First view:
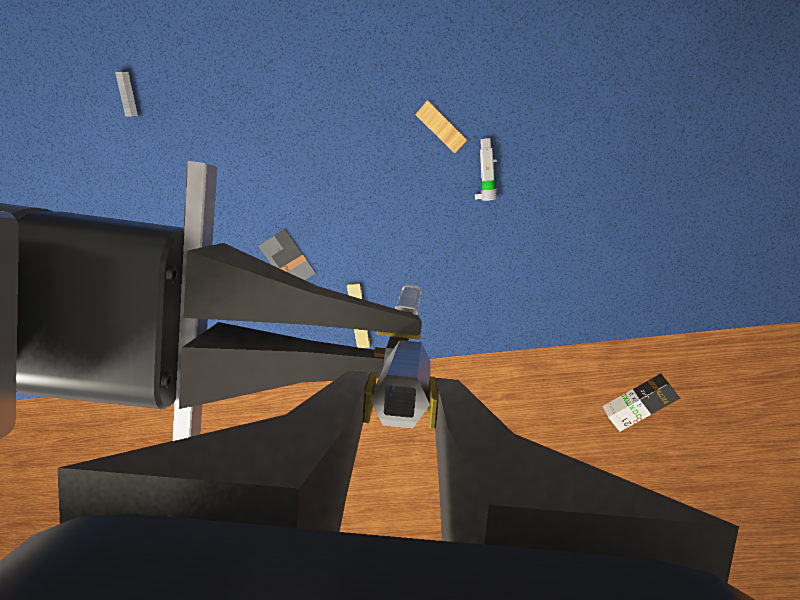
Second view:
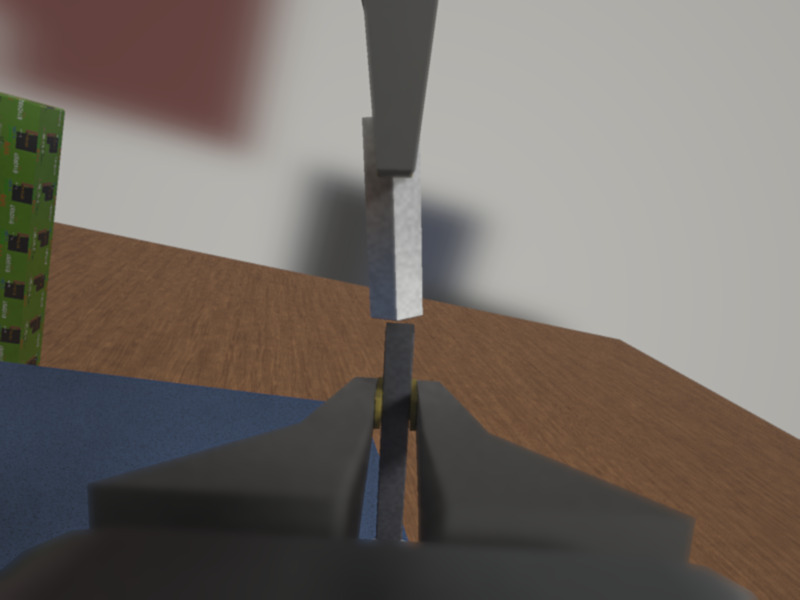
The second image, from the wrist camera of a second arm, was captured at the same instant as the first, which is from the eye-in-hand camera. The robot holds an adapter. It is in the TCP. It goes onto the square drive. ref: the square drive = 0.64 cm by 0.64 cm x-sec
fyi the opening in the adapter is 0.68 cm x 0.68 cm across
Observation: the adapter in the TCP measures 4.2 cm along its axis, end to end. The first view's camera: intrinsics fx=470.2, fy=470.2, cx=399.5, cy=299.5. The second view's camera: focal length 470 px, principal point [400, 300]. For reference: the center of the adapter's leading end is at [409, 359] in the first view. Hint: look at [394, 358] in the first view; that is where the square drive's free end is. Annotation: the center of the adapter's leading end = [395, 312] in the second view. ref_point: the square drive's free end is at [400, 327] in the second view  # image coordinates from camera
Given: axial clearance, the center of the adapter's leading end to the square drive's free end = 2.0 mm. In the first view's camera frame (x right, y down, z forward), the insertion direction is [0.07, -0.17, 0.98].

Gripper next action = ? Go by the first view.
Swing the adapter's back end 4.3° further from the camera, pivoting on its leading end. Twist it 3.7° clockwise, as seen from its back end. Shift the adapter 4.5 mm to the left and 1.4 mm further from the camera. Then guide it straight on.
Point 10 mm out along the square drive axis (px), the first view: [391, 369]
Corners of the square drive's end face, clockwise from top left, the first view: [385, 347], [406, 350], [403, 370], [383, 366]
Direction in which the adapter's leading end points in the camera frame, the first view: [0.07, -0.10, 0.99]
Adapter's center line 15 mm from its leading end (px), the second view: [394, 247]
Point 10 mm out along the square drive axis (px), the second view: [402, 283]
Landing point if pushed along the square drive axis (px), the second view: [395, 321]
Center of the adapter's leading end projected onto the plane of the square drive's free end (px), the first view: [409, 357]
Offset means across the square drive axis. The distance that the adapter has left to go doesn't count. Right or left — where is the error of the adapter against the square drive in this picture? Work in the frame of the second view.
Left
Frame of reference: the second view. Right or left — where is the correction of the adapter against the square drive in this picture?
Right
